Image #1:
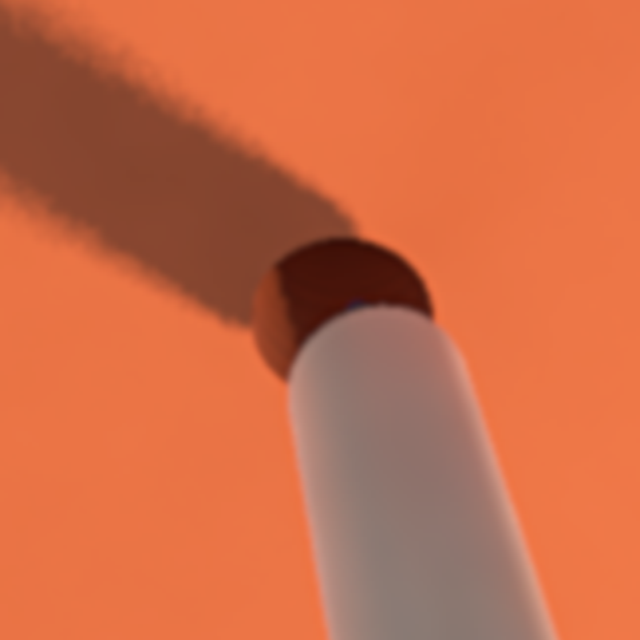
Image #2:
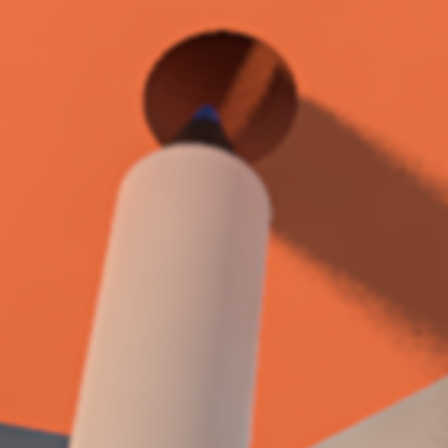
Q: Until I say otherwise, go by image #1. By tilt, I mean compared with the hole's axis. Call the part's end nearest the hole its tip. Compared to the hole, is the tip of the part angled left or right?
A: Left.

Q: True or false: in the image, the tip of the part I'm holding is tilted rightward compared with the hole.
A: False

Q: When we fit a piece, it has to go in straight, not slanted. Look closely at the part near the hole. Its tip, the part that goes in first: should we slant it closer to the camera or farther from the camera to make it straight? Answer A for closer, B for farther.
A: A

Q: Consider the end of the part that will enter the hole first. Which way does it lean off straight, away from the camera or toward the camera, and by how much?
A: Away from the camera, 6°

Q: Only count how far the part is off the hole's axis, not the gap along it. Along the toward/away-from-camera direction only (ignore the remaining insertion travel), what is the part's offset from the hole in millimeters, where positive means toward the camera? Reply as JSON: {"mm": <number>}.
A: {"mm": 0.9}

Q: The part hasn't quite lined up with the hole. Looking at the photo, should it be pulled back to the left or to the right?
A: It should be pulled back to the left.
